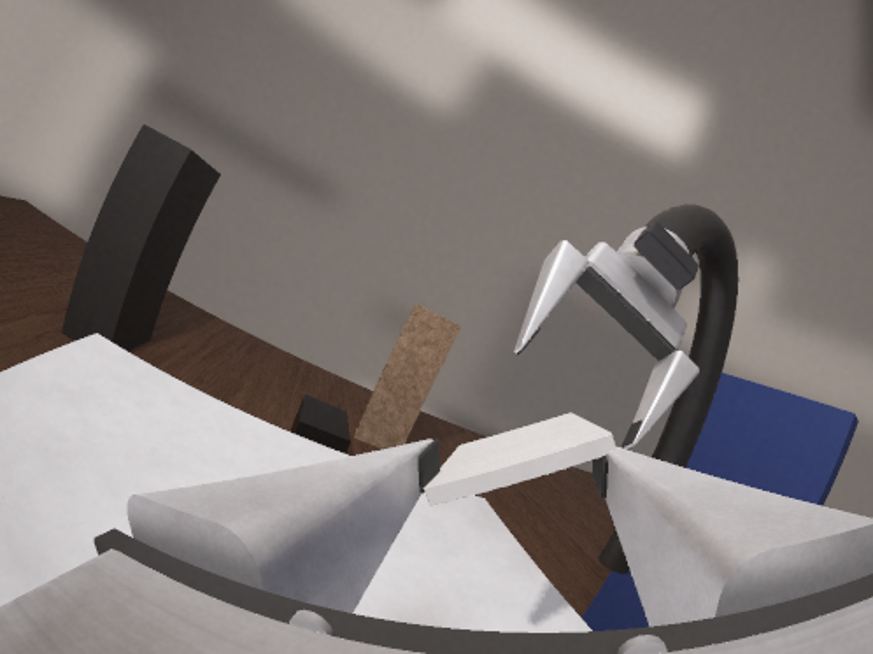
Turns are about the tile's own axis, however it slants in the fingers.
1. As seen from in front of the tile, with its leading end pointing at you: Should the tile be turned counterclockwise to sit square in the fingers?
Yes
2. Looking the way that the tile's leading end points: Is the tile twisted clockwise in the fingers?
No
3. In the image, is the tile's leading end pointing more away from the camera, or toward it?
Away
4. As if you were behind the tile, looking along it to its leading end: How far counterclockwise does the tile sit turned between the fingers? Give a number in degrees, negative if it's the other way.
17
